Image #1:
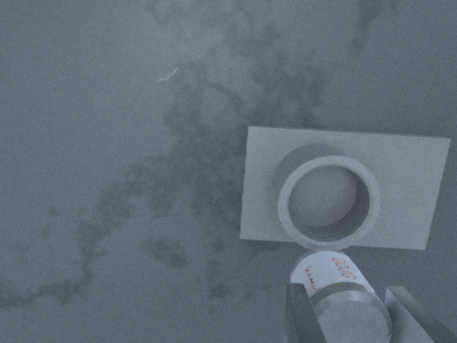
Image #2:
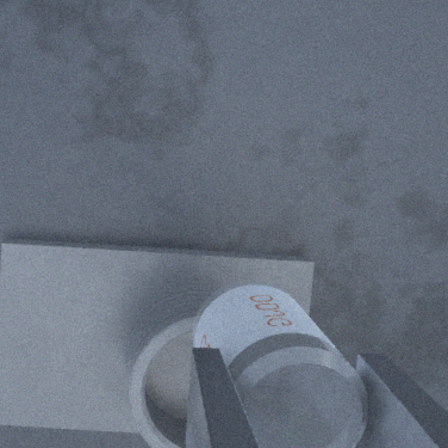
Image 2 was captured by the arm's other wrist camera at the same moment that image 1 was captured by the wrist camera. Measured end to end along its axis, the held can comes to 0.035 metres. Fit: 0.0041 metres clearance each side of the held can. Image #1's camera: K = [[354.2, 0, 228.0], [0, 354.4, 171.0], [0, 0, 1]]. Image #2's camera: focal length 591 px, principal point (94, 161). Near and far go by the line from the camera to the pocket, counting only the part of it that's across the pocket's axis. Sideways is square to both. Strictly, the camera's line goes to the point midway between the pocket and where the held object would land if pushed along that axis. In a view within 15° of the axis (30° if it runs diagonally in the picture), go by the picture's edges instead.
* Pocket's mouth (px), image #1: (329, 205)
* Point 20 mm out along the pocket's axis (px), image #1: (344, 226)
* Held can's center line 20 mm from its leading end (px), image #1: (336, 305)
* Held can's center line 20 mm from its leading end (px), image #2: (273, 374)
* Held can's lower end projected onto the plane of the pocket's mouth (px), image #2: (230, 306)

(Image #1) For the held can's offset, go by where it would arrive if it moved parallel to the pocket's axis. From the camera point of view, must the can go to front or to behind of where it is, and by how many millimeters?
To front, 18 mm
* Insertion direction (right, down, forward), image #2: [0.00, -0.09, 1.00]
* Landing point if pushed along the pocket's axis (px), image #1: (313, 257)
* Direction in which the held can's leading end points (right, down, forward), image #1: [0.03, -0.19, 0.98]
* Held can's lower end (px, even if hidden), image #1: (322, 276)

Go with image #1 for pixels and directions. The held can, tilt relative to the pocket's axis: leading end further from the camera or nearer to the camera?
Further

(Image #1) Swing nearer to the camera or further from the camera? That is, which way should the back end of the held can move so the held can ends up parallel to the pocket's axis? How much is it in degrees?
5° further
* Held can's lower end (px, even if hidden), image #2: (245, 328)

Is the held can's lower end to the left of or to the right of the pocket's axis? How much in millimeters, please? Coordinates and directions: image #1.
16 mm left

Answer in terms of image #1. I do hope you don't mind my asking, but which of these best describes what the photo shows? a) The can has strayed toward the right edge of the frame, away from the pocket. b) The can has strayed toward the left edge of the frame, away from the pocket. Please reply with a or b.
b
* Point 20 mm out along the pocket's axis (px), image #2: (226, 437)
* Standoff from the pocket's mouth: 15 mm
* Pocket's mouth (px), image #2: (209, 394)
